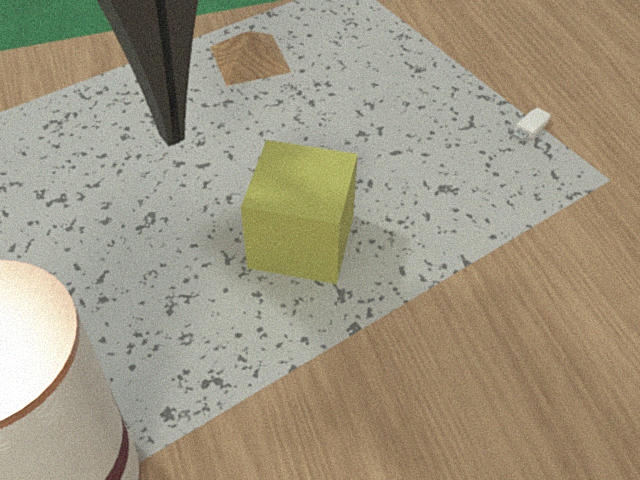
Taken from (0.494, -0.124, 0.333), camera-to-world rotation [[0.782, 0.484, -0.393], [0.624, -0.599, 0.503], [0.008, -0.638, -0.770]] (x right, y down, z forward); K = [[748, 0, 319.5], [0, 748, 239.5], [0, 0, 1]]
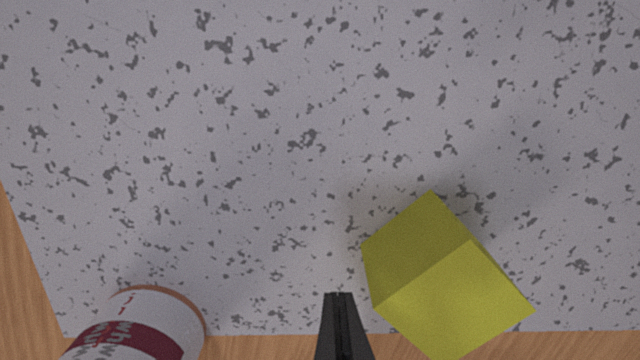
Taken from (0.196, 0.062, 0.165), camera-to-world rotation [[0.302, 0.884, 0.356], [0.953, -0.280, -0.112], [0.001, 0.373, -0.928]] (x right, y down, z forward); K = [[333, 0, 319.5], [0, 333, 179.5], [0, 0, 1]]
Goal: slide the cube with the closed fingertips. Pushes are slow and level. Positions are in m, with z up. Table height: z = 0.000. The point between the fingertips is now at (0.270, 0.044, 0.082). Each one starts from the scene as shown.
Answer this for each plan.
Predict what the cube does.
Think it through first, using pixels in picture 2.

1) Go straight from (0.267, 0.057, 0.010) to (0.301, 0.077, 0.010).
Center of mass: (436, 273)
Path: (353, 191) to (405, 236)
The line of the push goes through the center of mass.
That leaves almost no lever to turn it.
Answer: It slides along with almost no turn.

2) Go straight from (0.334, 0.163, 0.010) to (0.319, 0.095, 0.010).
Center of mass: (436, 273)
Path: (572, 245) to (443, 255)
Looking along the push, its line passes 0.001 m left of the center of mass.
The fingertip meets that side 37° from head-on, so it slides along it, and the force ends up left of the center of mass.
That turns it clockwise.
Answer: It slides, and turns clockwise by about 10° (seen from above).

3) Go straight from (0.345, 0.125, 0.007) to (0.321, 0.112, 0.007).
Center of mass: (436, 273)
Path: (500, 275) to (473, 246)
Looking along the push, its line passes 0.022 m right of the center of mass.
Pushing on the right turns it counterclockwise.
Answer: It slides, and turns counterclockwise by about 30° (seen from above).

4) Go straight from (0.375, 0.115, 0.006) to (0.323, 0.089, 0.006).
Center of mass: (436, 273)
Path: (489, 315) to (432, 259)
The line of the push goes through the center of mass.
That leaves almost no lever to turn it.
Answer: It slides along with almost no turn.

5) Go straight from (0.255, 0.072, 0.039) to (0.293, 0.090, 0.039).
Center of mass: (436, 273)
Path: (385, 186) to (446, 248)
Looking along the push, its line passes 0.015 m left of the center of mass.
Pushing on the left turns it clockwise.
Answer: It slides, and turns clockwise by about 15° (seen from above).
